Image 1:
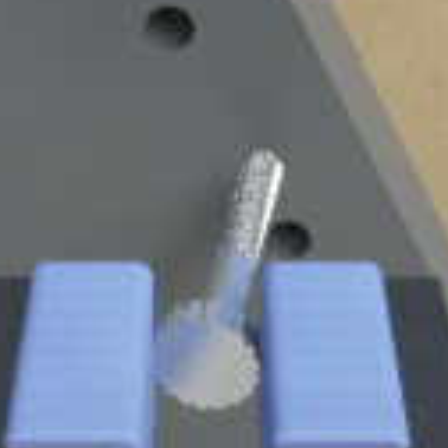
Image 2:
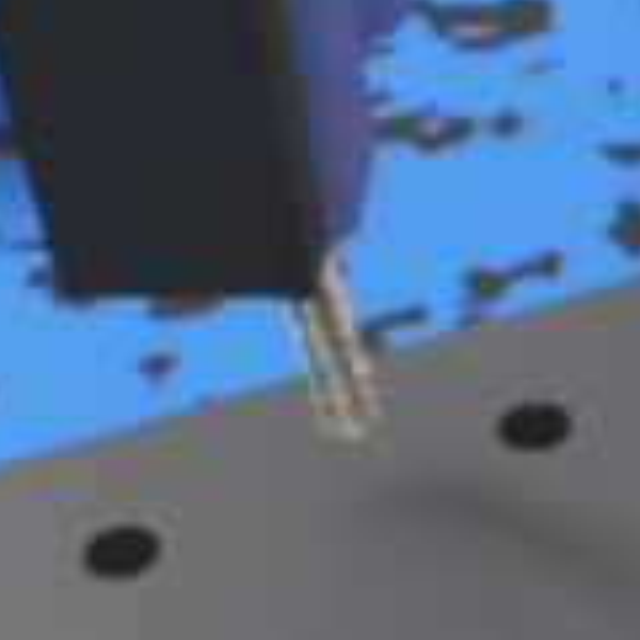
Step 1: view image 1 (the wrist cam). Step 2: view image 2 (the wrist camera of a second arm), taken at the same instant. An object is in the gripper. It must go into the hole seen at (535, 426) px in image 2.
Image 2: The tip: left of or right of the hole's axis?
Left

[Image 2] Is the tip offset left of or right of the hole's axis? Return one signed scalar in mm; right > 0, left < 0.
-12

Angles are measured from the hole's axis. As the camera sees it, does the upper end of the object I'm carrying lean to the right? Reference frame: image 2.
No

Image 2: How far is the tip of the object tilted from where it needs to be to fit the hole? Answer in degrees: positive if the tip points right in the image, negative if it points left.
+3.2°

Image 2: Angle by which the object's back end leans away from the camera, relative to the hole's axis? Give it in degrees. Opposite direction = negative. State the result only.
-10.4

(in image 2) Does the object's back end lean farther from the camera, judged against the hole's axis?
No
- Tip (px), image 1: [263, 167]
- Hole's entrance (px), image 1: [287, 240]
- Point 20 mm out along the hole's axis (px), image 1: [297, 359]
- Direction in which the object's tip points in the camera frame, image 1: [0.19, -0.45, 0.87]
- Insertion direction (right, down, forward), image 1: [0.00, -0.47, 0.88]
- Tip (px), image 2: [351, 415]
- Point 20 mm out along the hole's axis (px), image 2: [493, 165]
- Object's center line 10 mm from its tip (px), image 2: [318, 309]
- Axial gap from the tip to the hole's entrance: 3 mm
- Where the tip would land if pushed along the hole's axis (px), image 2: [360, 455]
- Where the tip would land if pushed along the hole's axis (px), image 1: [262, 151]

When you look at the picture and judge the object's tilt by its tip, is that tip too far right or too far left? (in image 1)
The tip is too far right.

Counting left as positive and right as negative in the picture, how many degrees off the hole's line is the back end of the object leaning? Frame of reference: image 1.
10.8°
